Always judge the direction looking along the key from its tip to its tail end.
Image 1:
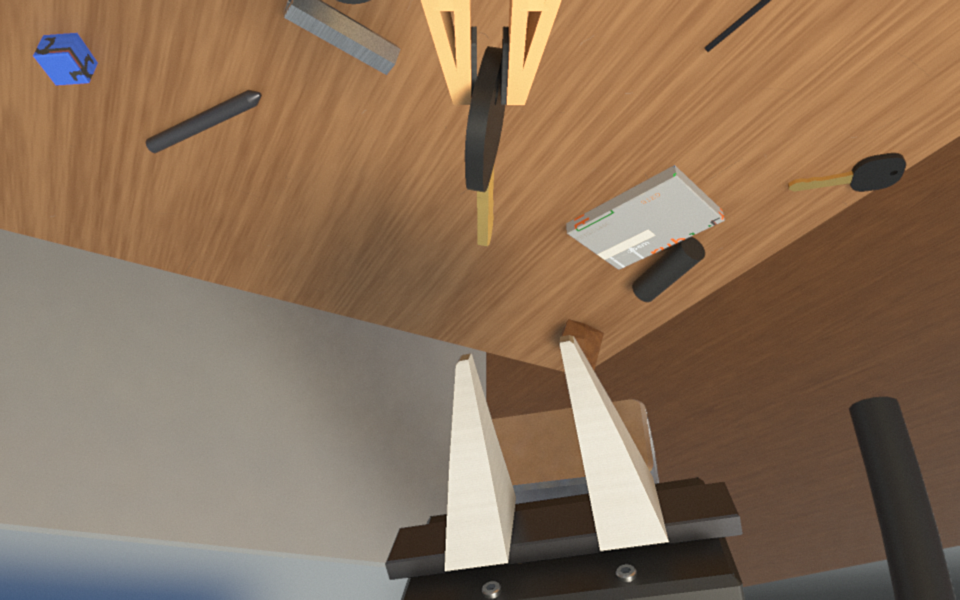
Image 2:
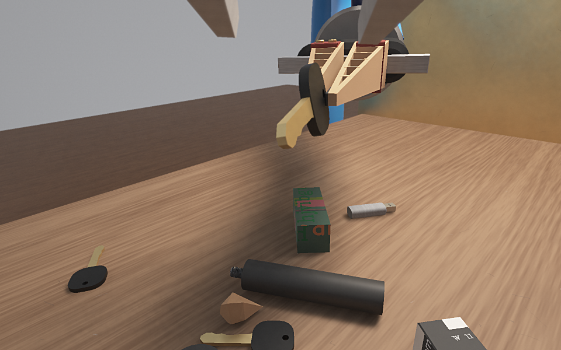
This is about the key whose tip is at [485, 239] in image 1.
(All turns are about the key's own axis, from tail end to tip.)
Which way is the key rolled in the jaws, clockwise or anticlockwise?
Anticlockwise
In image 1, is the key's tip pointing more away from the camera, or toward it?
Away
